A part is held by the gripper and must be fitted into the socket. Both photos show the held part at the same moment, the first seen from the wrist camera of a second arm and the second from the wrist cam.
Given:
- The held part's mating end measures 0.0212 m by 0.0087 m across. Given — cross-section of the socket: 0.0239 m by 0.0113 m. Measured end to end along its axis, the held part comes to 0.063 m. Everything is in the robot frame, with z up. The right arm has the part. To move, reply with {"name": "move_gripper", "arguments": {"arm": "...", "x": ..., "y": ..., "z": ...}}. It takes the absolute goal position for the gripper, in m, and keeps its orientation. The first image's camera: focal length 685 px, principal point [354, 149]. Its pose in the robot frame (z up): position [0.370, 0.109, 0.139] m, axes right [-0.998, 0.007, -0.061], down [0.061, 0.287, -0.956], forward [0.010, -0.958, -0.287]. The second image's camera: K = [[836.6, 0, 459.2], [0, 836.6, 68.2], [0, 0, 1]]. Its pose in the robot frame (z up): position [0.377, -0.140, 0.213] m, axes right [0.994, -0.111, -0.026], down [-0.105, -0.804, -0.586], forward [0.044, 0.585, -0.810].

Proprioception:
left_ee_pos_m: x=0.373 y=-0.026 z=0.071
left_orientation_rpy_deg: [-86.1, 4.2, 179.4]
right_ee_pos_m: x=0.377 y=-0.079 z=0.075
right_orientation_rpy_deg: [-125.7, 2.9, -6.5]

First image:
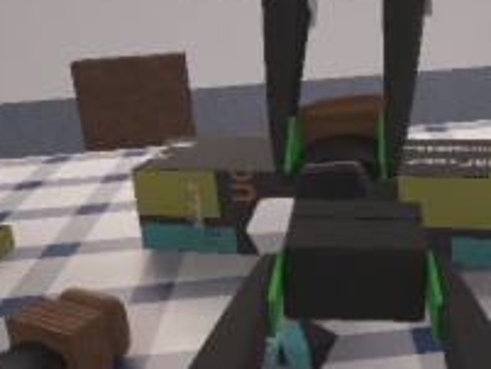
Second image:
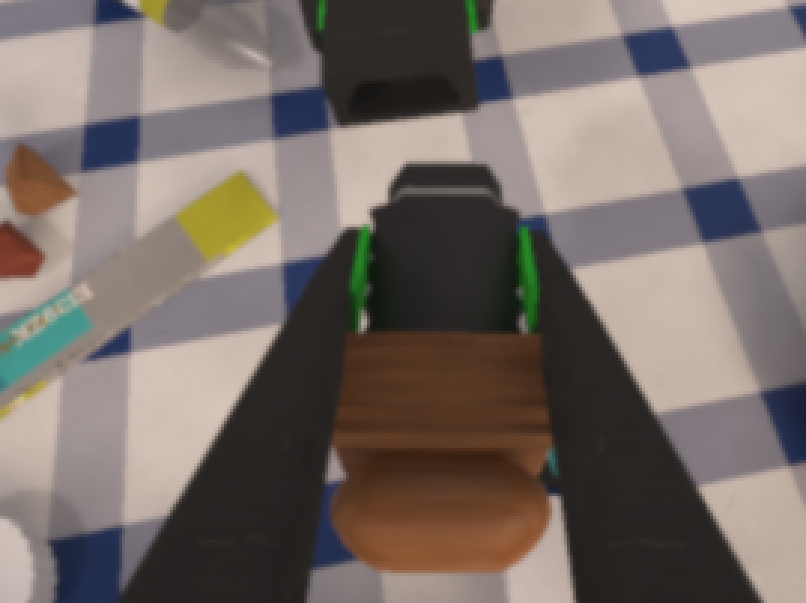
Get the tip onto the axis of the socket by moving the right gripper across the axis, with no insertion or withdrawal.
{"name": "move_gripper", "arguments": {"arm": "right", "x": 0.369, "y": -0.079, "z": 0.072}}
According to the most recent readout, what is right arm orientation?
[-125.7, 2.9, -6.5]
